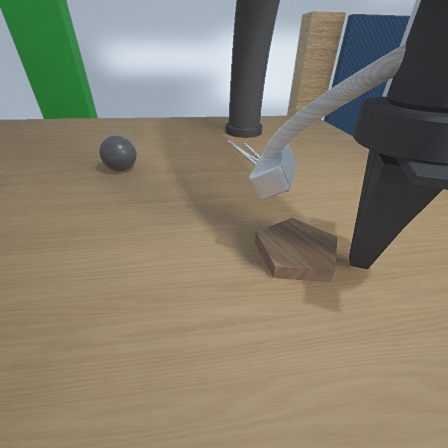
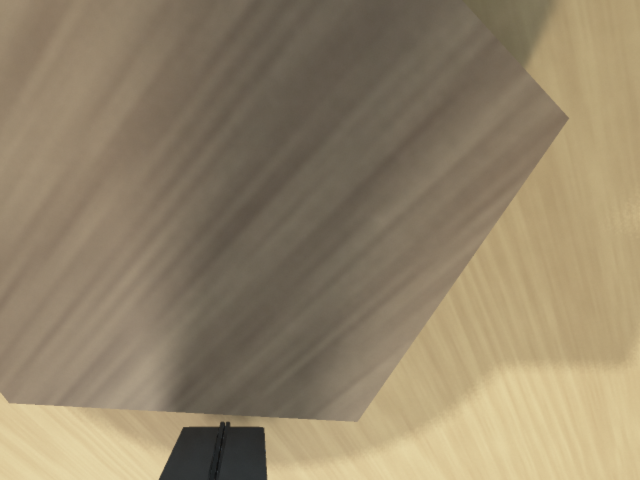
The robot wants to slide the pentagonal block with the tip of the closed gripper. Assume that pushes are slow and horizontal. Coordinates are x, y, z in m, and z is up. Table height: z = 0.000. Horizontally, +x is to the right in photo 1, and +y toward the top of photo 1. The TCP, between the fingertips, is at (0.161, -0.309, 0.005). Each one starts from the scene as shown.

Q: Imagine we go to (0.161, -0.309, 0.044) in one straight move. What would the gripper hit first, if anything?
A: Nothing

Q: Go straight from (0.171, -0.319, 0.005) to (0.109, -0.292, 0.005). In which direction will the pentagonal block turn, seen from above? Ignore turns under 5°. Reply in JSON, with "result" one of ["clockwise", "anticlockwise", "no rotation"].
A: {"result": "no rotation"}

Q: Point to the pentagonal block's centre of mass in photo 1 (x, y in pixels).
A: (297, 248)

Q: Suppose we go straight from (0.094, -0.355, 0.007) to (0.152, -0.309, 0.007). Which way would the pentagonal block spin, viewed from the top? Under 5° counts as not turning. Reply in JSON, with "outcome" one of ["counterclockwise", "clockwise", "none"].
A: {"outcome": "counterclockwise"}

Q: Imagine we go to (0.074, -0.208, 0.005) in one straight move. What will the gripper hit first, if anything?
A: The pentagonal block

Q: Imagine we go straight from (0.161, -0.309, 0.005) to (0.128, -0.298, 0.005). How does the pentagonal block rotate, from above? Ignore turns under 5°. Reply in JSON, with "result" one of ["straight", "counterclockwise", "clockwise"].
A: {"result": "straight"}

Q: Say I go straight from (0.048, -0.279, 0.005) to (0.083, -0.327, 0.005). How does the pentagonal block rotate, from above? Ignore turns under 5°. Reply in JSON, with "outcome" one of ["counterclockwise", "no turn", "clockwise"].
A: {"outcome": "counterclockwise"}

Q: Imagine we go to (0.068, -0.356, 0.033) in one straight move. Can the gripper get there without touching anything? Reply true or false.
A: false

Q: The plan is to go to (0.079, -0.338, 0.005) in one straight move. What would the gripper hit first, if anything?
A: The pentagonal block

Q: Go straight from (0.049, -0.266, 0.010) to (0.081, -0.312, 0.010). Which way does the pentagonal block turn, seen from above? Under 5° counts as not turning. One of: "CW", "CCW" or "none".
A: CCW

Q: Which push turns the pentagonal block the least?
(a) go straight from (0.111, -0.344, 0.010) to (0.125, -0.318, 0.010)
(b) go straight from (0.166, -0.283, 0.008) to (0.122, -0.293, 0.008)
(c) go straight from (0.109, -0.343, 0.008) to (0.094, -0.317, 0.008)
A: (b)

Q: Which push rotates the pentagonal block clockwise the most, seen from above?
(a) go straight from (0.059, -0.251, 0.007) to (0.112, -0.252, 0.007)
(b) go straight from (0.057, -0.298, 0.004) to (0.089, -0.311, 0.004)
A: (a)
